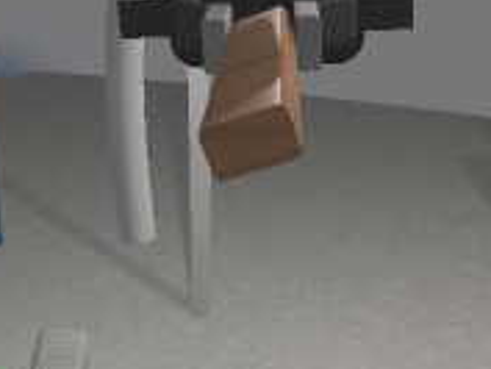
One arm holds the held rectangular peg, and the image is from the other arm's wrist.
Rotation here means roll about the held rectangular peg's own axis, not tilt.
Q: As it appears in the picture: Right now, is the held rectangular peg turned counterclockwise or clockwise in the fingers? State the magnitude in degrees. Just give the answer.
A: 17 degrees counterclockwise
